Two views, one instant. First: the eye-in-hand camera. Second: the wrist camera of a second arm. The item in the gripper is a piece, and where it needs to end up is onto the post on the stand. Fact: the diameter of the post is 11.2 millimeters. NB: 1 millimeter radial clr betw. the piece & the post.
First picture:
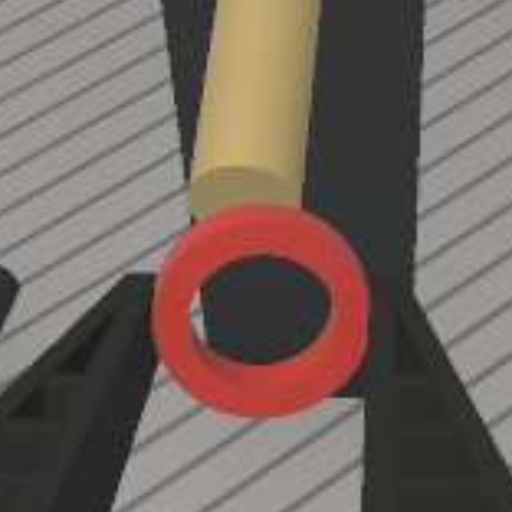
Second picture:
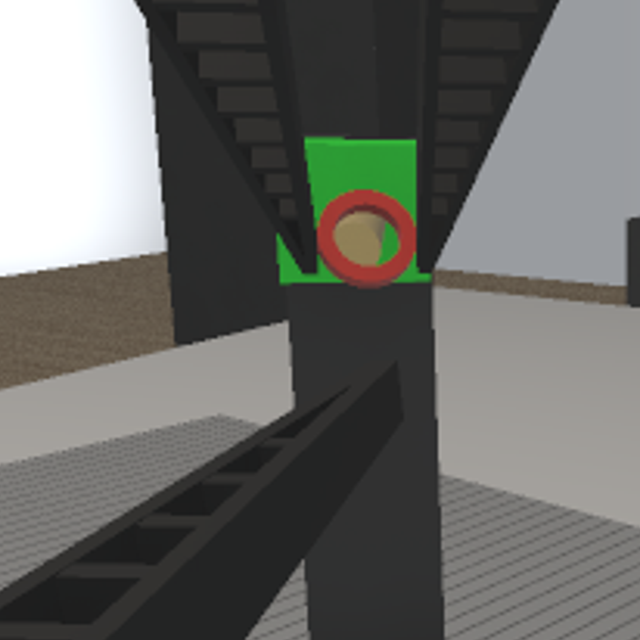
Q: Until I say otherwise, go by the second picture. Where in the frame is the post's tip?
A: [354, 248]
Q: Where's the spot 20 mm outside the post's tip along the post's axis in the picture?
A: [349, 262]
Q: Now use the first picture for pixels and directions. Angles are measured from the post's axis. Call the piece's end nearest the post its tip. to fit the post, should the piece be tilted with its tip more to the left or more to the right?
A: right
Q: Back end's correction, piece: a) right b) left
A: b
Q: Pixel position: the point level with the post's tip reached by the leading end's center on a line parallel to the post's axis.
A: [273, 183]
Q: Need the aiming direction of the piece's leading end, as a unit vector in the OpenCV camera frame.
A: [-0.06, -0.43, 0.90]
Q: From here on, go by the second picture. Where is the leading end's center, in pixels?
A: [365, 242]
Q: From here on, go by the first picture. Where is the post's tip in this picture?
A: [243, 204]
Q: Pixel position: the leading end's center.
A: [260, 301]
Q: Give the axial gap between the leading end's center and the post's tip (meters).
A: 0.015
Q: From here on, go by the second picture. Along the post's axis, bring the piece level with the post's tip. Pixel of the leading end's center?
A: [368, 233]
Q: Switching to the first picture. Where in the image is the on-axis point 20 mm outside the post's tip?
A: [223, 367]
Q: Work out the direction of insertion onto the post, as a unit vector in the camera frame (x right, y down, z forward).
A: [0.08, -0.80, 0.60]
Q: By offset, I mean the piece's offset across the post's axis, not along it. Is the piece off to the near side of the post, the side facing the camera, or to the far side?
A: near
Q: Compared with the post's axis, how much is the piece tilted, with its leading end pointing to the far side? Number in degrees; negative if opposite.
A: 28
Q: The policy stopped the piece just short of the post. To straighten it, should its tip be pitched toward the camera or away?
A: Its tip should be pitched toward the camera.
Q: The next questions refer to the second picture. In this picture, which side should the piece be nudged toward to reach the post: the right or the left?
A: It should be nudged toward the left.
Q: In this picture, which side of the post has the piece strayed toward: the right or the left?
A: It has strayed toward the right.
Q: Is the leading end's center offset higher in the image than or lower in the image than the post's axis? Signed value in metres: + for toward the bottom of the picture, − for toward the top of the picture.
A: -0.003
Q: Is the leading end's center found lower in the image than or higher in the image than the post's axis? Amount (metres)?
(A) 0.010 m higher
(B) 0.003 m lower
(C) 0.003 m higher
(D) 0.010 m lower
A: C
